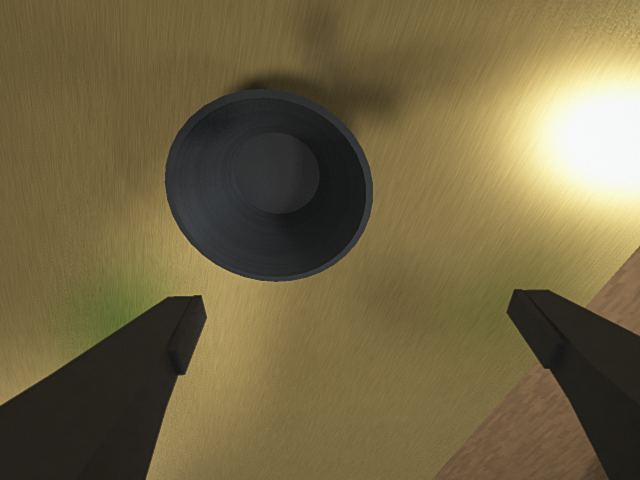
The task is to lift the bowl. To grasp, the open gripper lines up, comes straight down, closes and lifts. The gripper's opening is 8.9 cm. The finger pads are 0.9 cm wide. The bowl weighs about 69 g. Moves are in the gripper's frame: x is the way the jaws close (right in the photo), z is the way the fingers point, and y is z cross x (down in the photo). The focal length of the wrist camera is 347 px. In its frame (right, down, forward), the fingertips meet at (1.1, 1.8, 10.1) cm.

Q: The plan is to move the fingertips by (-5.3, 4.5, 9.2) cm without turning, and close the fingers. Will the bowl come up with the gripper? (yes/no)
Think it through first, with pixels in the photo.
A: Open fingertips: (172, 259) and (323, 256)
Their height above the table: 3.0 cm
Way in: a finger hits the bowl at (324, 269).
Answer: no
